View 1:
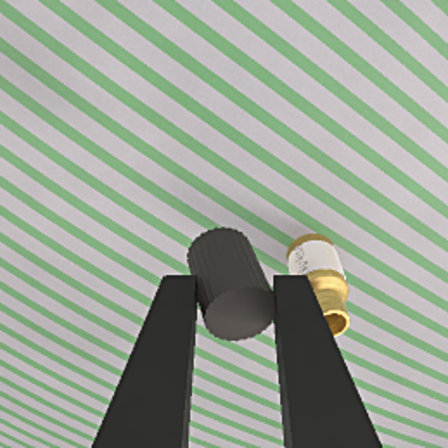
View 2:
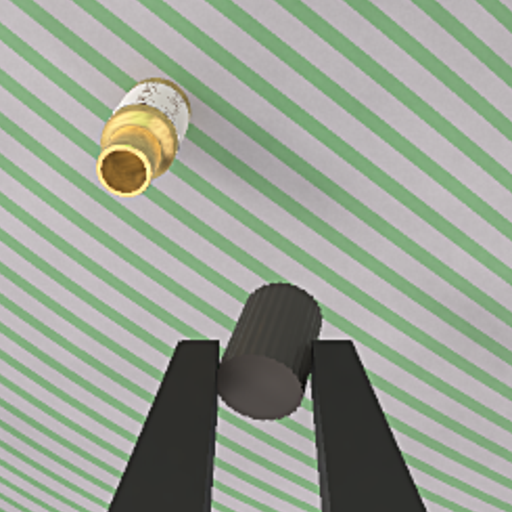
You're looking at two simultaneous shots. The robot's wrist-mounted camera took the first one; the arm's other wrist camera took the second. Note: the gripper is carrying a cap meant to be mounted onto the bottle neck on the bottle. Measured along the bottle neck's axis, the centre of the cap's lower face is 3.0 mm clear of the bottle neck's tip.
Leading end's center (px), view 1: (219, 254)
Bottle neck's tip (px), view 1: (331, 324)
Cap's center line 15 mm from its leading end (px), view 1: (233, 293)
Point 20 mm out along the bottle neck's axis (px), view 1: (346, 378)
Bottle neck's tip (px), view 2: (123, 171)
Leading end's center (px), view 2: (283, 315)
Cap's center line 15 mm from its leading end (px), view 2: (266, 363)
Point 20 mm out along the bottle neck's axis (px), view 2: (95, 223)
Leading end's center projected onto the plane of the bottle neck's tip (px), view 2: (283, 306)
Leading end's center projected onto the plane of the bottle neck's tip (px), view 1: (218, 246)

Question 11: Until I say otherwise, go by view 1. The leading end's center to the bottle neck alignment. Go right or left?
Right

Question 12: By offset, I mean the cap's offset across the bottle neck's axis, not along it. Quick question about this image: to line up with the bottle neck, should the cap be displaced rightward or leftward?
It should be displaced rightward.

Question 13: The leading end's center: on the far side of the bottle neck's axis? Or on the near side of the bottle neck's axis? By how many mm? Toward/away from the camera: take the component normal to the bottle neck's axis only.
33 mm to the near side

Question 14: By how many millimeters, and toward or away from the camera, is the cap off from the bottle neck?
33 mm toward the camera.

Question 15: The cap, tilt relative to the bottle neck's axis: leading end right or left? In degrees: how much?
10 degrees left

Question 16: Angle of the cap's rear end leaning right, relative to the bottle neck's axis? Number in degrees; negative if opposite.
10

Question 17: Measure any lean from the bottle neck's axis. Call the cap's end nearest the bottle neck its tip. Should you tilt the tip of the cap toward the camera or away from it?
away

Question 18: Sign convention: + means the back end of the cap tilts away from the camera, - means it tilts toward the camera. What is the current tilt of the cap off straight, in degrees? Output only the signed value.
+2

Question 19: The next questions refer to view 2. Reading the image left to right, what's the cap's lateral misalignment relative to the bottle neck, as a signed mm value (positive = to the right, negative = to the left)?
+35 mm

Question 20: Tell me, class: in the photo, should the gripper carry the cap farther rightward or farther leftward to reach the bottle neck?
It should carry it farther leftward.

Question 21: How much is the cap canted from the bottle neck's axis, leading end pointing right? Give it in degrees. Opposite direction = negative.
10

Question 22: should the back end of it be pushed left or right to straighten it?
right
